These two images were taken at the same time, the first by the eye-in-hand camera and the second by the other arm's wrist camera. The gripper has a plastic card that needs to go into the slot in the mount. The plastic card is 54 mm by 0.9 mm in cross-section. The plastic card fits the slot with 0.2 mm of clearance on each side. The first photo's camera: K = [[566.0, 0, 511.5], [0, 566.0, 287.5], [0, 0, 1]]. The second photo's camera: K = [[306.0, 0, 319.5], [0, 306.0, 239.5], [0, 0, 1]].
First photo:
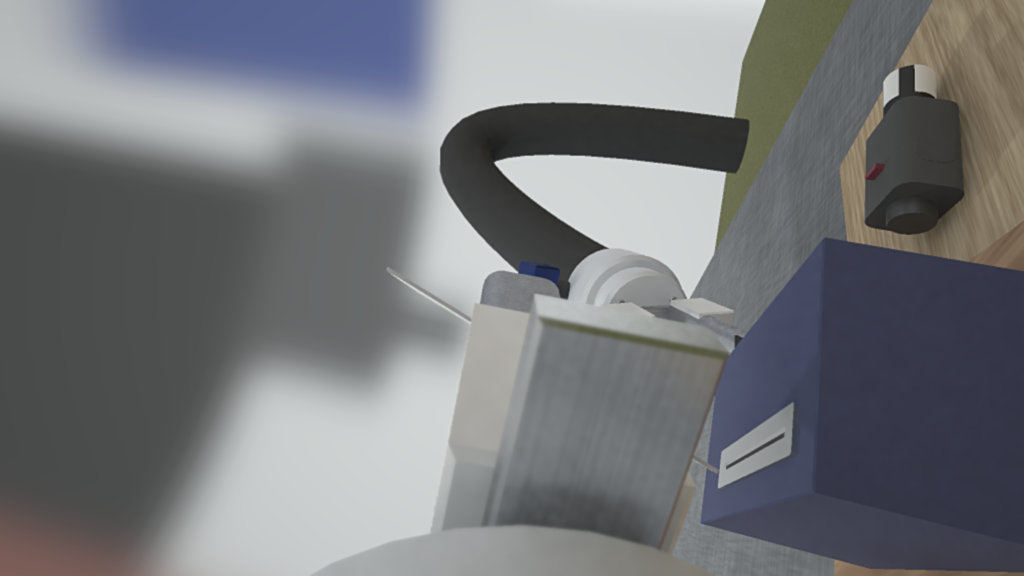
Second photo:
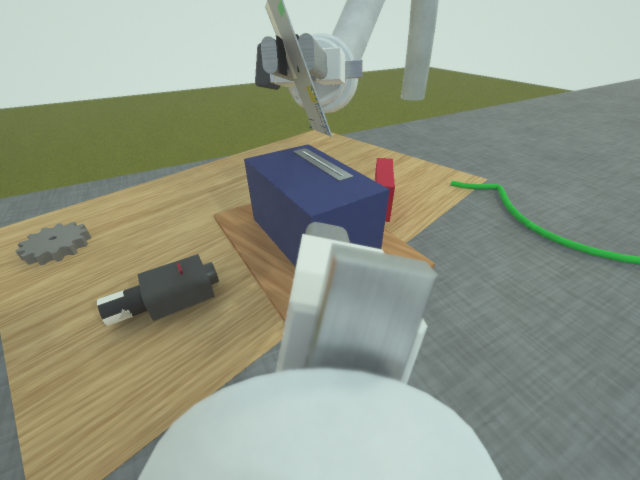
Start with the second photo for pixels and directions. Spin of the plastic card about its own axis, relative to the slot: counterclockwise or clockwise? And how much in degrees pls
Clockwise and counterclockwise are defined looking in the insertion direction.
16° clockwise

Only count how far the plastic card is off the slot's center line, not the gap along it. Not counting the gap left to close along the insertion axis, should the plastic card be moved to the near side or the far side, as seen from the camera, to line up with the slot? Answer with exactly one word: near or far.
near

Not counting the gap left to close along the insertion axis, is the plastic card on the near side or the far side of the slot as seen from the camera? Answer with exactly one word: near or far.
far

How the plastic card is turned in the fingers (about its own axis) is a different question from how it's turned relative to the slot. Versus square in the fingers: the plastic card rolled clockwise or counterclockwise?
Counterclockwise

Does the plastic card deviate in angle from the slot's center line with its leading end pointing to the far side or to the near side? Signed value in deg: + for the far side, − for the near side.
-6

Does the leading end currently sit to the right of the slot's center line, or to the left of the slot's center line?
Right

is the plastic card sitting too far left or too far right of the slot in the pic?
too far right

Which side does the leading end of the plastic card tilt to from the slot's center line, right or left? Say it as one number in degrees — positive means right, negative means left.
21

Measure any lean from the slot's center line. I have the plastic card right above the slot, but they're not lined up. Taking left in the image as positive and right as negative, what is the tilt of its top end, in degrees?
21°

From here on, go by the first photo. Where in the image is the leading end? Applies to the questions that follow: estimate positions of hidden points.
[678, 449]

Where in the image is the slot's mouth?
[749, 452]

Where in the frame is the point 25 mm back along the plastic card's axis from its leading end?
[598, 400]

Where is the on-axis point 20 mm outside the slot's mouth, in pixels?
[675, 434]

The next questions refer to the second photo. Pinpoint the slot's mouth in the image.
[320, 162]

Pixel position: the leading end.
[321, 132]

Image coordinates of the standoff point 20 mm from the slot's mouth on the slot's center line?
[320, 135]

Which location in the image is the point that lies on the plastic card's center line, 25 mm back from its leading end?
[308, 97]

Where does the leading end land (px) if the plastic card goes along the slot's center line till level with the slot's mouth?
[321, 158]

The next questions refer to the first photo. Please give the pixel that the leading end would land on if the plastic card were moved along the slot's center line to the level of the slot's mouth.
[754, 468]

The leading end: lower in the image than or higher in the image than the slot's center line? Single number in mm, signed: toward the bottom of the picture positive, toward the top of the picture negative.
3.6

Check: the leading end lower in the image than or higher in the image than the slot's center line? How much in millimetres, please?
3.6 mm lower
